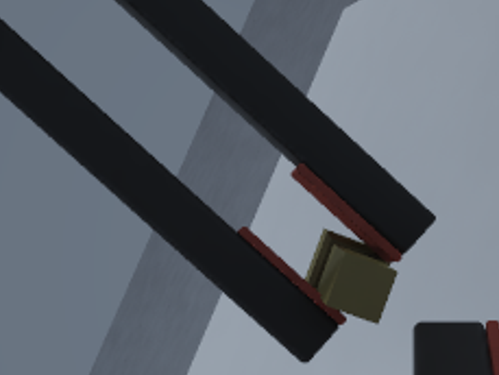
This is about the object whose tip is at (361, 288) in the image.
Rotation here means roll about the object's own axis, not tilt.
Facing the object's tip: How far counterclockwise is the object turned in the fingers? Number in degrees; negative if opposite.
22.1
